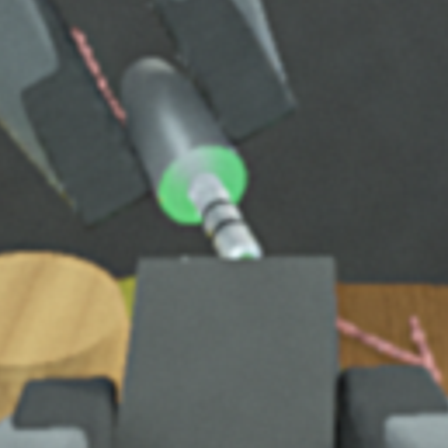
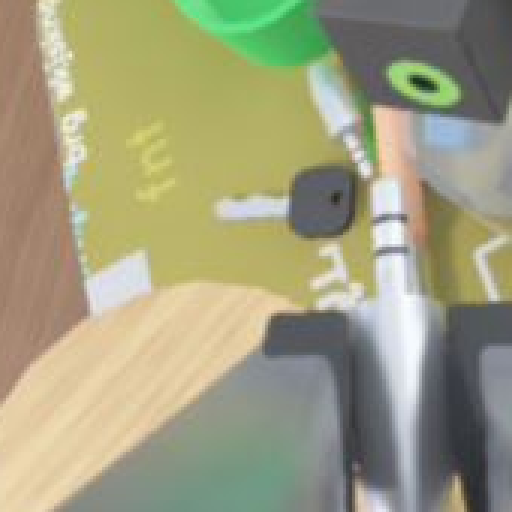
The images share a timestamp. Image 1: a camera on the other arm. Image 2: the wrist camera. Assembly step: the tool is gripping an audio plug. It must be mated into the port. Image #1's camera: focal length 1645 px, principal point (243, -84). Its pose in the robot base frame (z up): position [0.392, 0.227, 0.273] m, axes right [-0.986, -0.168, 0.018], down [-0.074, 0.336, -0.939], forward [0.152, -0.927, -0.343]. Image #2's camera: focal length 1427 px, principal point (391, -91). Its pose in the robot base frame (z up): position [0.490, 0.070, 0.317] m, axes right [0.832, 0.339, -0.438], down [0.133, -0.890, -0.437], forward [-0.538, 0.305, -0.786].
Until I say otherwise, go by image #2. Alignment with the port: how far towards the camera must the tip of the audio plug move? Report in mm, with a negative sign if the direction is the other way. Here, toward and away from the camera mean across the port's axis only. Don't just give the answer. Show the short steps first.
Image #2: tip at (387, 181), port at (423, 83)
Image #1: tip at (244, 262), port at (233, 345)
Let g be the gap along the axis, d the offset away from image #2's camera, and s the offset to the right in image #2
s ≈ 0.2 mm
In image #2 it looks 10.9 mm out along the axis: 0.89 g + 0.46 d = 10.9
In image #1 it looks 7.8 mm out along the axis: 0.75 g - 0.54 d - 0.37 s = 7.8
Solving: g = 11.5 mm, d = 1.4 mm
Final answer: 1.4
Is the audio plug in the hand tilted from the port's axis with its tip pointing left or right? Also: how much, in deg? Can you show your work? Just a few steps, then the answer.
Tip at (387, 181)
30 mm back along its center line: (407, 480)
If it were straight, that would be at (280, 461)
The difference has a component of 125.1 px right
At about 10.79 px/mm, that's 125.1 / 10.79 = 11.6 mm
Its tail end leans asin(11.6 / 30) = 23° that way, so its tip points left
Final answer: Left, 23°
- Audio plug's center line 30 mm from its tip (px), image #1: (161, 108)
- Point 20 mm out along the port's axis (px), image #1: (244, 192)
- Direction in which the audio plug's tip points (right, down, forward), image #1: [0.31, 0.40, -0.86]
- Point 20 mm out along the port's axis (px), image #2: (359, 249)
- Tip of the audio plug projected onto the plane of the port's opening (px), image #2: (423, 89)
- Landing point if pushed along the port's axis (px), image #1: (238, 354)
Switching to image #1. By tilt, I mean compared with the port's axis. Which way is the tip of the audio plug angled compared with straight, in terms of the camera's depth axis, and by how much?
Toward the camera, 10°
